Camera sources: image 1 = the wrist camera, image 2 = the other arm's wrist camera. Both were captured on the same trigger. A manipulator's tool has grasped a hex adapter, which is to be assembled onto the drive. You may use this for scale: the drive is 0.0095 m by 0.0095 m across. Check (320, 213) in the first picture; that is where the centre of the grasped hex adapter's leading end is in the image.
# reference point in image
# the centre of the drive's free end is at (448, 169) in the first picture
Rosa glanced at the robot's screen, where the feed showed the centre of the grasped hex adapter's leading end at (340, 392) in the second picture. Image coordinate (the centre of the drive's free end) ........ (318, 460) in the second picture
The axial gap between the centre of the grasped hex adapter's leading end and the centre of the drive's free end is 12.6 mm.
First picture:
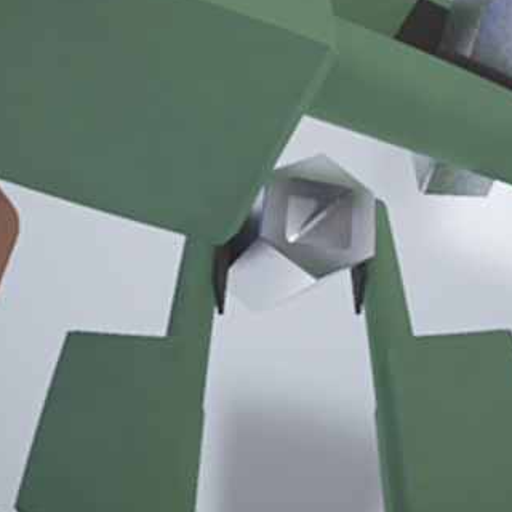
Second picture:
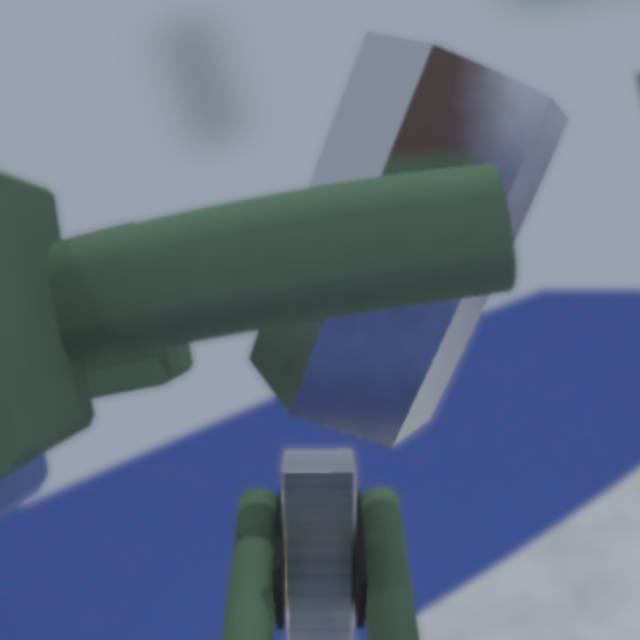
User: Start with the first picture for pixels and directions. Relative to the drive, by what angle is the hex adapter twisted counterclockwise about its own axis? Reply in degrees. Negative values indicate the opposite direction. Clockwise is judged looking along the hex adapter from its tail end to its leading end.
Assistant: 0.0
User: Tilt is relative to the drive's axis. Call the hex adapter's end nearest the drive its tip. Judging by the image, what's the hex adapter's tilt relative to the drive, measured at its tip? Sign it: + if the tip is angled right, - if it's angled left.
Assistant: 18.4°
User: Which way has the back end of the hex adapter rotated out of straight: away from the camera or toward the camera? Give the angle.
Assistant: Away from the camera, 15.6°
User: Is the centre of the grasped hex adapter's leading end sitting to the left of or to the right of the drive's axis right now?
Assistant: left
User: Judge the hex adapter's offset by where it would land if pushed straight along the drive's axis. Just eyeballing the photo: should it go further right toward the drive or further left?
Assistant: It should go further right.
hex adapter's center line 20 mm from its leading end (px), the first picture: (281, 248)
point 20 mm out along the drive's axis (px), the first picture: (409, 259)
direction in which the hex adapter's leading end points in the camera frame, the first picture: [0.29, -0.43, -0.86]
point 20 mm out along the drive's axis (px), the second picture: (316, 306)
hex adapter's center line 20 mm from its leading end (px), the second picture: (415, 211)
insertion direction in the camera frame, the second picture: [0.02, 0.95, 0.31]
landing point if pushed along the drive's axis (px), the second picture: (340, 505)
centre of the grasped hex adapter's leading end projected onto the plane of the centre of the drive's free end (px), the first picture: (334, 149)
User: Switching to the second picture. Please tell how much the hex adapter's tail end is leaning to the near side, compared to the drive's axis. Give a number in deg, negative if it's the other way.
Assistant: 12.8
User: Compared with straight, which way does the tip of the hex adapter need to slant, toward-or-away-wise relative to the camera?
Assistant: Toward the camera
